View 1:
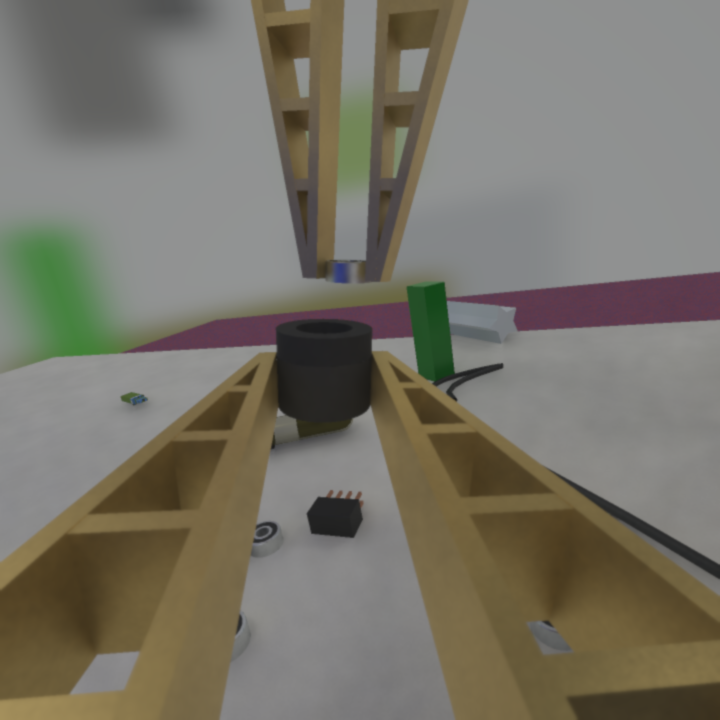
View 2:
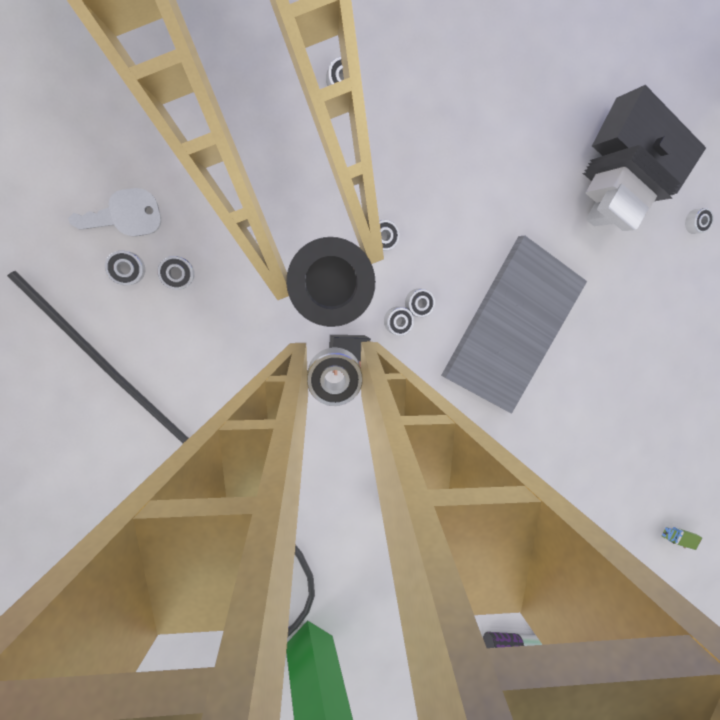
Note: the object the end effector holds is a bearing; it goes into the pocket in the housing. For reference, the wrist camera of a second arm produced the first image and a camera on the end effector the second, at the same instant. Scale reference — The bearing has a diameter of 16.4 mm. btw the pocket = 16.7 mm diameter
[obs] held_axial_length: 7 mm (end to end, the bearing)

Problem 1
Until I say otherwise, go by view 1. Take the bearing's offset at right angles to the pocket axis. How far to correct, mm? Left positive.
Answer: 7.8 mm

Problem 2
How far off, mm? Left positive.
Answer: -7.8 mm

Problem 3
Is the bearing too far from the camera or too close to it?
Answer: Too far from the camera, by 25.3 mm.

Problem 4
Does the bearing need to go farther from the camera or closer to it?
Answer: Closer to the camera, by 25.3 mm.
